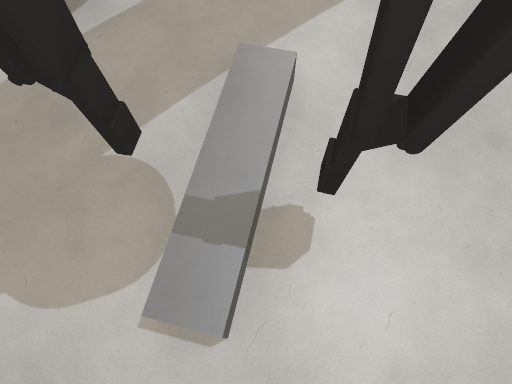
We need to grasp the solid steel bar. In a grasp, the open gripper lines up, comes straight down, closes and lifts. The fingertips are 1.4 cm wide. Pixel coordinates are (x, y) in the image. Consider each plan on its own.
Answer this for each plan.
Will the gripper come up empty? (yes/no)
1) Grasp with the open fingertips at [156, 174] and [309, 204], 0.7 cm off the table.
no
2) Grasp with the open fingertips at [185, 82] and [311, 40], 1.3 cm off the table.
yes
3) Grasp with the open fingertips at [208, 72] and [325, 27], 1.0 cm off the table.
yes
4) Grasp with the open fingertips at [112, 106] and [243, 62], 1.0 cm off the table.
yes
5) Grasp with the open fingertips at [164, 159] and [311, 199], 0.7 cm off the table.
no
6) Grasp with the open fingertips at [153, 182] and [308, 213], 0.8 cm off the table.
no
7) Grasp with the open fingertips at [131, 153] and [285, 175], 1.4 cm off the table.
no
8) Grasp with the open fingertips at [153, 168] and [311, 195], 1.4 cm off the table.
no
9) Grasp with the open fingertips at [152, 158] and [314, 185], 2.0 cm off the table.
no
